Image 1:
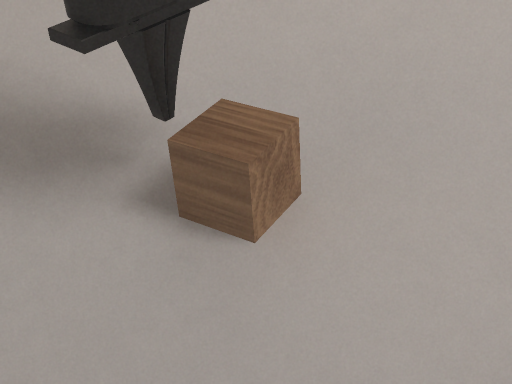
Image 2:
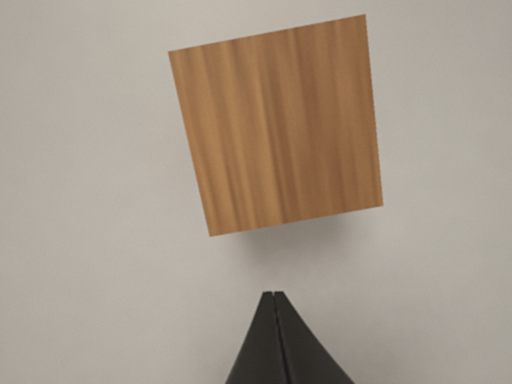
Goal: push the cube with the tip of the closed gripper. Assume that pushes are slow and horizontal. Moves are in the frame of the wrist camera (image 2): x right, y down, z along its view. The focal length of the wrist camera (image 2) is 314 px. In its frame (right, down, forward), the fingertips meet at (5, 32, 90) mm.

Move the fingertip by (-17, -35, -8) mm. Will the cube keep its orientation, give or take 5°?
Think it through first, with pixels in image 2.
The push goes from (272, 304) to (209, 179).
In image 2, it goes mostly up.
The center of mass is at (274, 130).
The push's line passes left of the center of mass.
Pushing up, left of the center of mass, turns it clockwise.
Answer: No.
